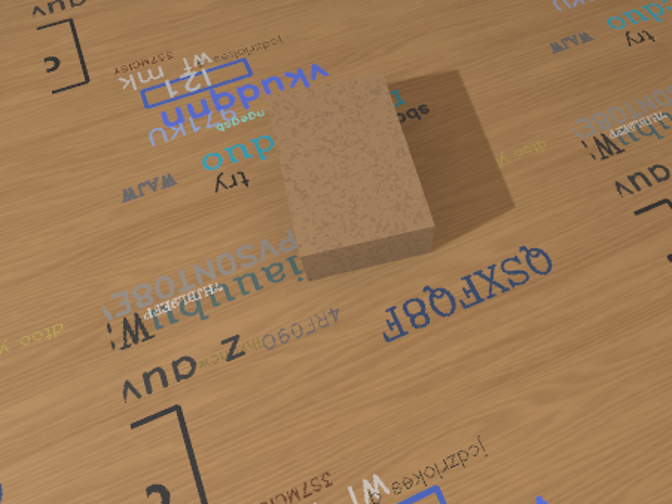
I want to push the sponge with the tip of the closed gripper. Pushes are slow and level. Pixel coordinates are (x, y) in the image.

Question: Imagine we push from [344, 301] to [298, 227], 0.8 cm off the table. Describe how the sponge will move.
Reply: It slides, and turns clockwise by about 25° (seen from above).
